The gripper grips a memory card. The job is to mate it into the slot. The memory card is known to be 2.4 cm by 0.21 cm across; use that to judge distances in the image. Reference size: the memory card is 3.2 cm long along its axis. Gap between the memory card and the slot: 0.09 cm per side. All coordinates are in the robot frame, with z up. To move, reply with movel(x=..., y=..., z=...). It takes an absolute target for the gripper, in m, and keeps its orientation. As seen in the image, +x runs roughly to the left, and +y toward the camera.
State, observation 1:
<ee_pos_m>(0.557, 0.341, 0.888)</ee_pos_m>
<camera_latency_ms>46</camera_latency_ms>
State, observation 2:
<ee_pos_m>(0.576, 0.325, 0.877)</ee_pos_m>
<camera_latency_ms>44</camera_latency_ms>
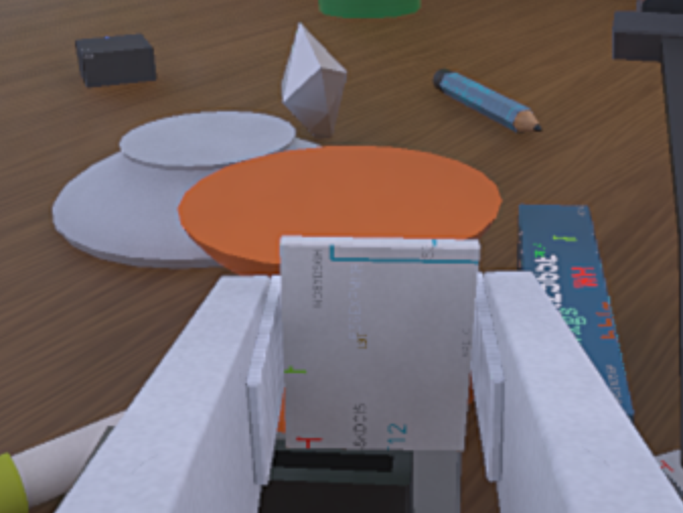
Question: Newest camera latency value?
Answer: 44 ms
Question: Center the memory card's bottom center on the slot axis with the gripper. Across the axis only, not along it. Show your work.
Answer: Now at (0.576, 0.325, 0.877)
Move by (0.010, -0.001, 0.000)
x: 0.576 + 0.010 = 0.586
y: 0.325 - 0.001 = 0.324
z: 0.877 + 0.000 = 0.877
Final answer: movel(x=0.586, y=0.324, z=0.877)
